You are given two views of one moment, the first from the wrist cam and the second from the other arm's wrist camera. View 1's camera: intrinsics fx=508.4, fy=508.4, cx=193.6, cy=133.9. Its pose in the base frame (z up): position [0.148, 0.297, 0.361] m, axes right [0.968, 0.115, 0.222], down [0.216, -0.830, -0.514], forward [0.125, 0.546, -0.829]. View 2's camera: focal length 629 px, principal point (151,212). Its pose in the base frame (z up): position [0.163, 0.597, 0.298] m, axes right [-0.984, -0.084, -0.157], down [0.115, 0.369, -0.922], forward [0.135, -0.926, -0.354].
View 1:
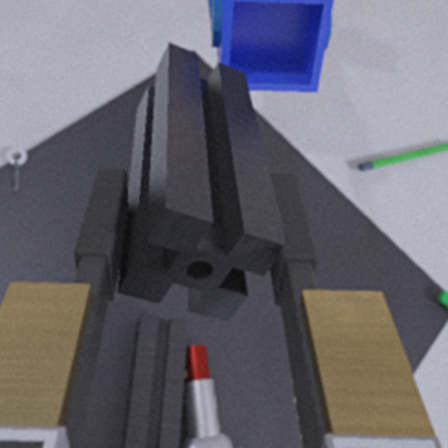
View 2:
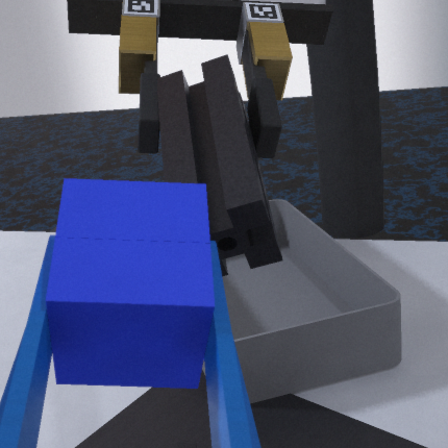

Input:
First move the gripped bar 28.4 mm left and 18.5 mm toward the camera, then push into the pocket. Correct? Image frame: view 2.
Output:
No. Swing the gripped bar's rear end 3° right, pivoting on its leading end. Turn it 23° counterclockwise, as seen from its rear end. Then make that move, and slide it straight in.
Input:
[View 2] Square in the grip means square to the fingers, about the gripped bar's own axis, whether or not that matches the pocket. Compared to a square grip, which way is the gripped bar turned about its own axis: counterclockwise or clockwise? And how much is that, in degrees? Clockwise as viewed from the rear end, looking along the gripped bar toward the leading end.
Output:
clockwise, 23°
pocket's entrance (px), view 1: (273,45)
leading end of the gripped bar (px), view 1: (190,91)
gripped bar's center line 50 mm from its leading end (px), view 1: (194,177)
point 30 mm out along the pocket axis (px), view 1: (285,81)
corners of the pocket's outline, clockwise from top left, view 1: (233,1), (324,3), (310,85), (227,82)
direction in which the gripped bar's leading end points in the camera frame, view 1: [-0.03, -0.57, 0.82]
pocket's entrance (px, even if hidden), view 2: (133,228)
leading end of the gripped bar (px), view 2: (227,244)
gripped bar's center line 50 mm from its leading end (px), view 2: (211,146)
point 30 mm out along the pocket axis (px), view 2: (136,160)
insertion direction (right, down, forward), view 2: [-0.01, 0.72, -0.69]
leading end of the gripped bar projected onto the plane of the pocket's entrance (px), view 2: (229,265)
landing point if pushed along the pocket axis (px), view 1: (190,80)
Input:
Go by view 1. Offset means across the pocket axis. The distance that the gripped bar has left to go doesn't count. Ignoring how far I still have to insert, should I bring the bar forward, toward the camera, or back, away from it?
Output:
I should bring it forward.
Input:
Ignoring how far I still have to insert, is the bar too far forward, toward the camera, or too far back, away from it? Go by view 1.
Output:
It's too far back.
